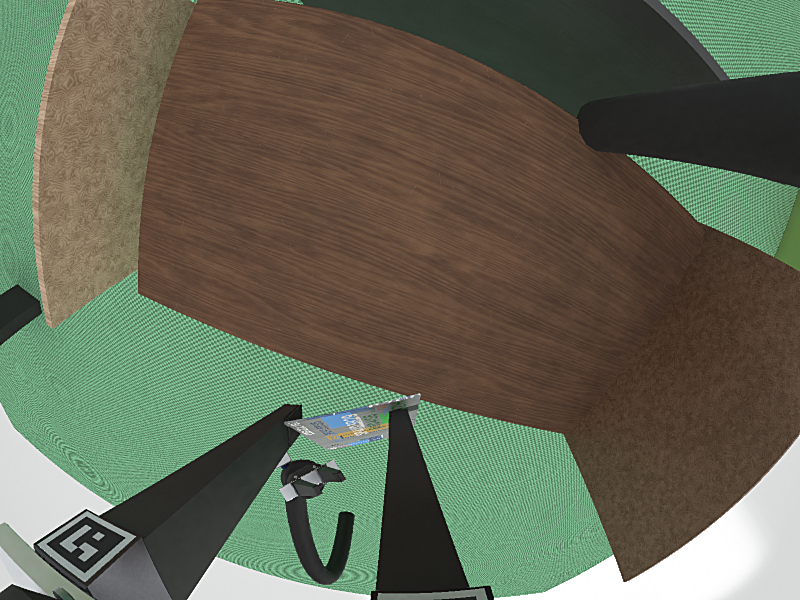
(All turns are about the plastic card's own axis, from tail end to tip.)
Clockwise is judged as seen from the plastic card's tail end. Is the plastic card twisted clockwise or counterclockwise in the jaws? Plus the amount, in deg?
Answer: Counterclockwise, 14°
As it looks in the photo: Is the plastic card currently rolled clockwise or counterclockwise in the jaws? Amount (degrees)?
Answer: Counterclockwise, 14°
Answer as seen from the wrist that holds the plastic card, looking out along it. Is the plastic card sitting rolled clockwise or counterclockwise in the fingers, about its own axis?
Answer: Counterclockwise
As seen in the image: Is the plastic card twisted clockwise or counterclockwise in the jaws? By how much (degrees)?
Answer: Counterclockwise, 14°
